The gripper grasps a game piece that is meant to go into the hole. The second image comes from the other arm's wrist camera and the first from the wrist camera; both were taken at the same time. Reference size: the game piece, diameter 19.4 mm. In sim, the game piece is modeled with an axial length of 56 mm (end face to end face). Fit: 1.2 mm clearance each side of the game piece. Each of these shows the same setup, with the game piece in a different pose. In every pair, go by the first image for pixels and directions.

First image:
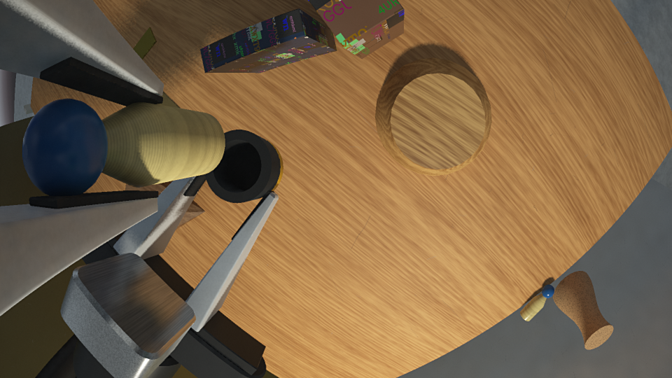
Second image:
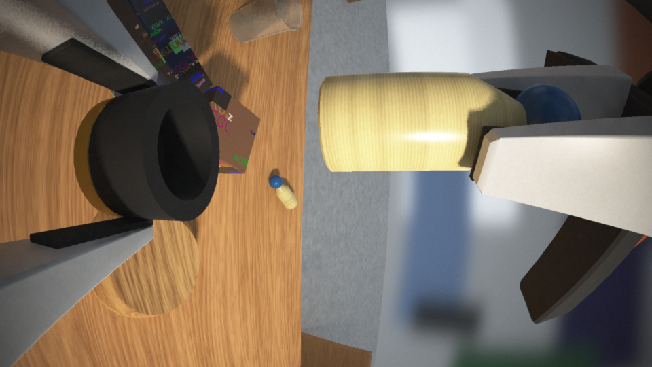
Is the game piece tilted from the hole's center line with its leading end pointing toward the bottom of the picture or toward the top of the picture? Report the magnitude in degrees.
7° up
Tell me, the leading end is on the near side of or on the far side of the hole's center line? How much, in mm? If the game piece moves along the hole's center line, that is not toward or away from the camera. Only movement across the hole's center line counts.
2.2 mm to the far side
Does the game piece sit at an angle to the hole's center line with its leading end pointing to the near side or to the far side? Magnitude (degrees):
4° to the near side
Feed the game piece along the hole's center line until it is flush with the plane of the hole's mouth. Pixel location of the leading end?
(234, 152)
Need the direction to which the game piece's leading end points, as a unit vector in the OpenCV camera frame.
[0.10, -0.15, 0.98]

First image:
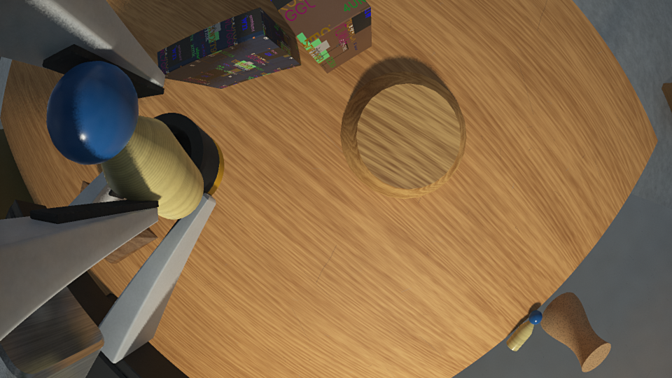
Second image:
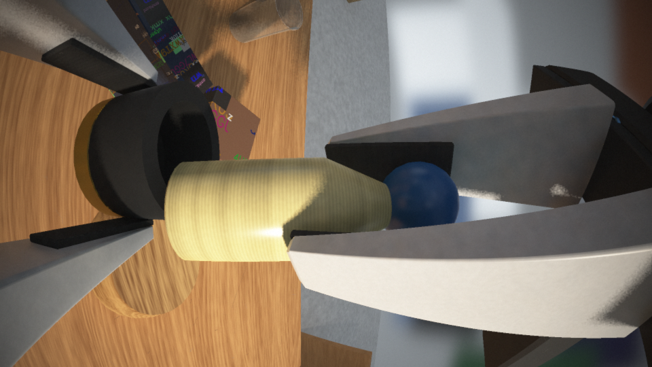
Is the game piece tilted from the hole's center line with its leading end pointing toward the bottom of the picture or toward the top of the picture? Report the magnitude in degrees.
11° down
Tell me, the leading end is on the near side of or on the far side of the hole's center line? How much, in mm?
10.1 mm to the near side
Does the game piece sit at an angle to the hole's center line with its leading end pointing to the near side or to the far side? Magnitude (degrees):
3° to the far side
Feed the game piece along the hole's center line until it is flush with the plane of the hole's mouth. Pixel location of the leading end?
(178, 189)
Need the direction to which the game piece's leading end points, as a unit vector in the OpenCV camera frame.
[-0.20, 0.27, 0.94]

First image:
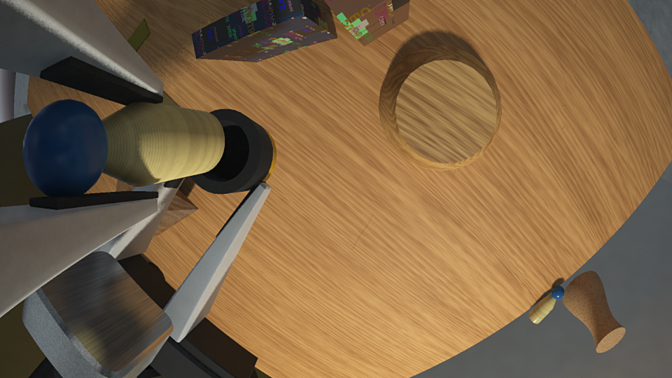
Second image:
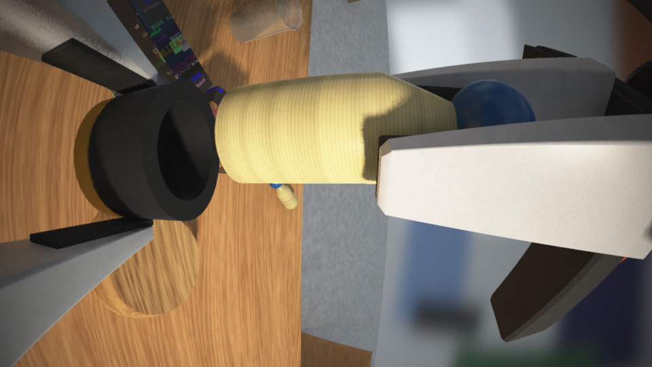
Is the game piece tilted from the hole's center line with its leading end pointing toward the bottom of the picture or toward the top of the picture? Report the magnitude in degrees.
8° up
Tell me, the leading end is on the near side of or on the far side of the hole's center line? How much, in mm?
2.2 mm to the far side
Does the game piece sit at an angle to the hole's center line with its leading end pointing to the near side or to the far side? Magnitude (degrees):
3° to the near side
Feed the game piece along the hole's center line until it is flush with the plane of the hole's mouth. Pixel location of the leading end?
(216, 146)
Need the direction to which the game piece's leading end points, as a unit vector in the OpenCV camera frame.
[0.10, -0.16, 0.98]

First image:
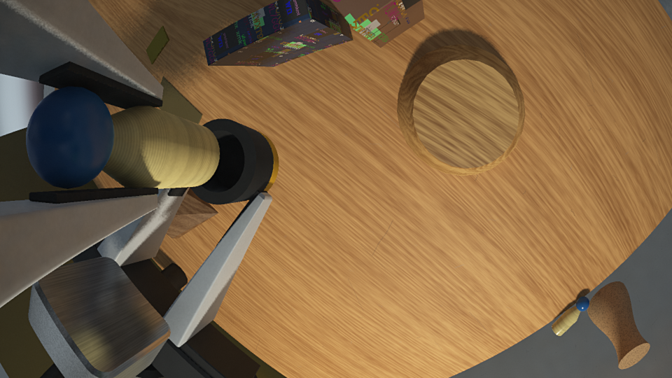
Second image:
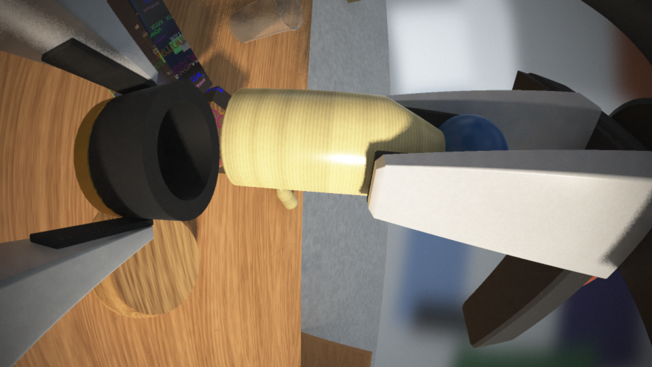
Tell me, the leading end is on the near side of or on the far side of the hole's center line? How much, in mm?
1.9 mm to the far side
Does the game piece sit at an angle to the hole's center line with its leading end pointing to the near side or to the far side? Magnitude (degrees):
6° to the far side
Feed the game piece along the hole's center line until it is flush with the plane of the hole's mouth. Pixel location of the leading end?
(213, 158)
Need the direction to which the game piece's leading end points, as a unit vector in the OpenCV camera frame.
[0.01, -0.04, 1.00]
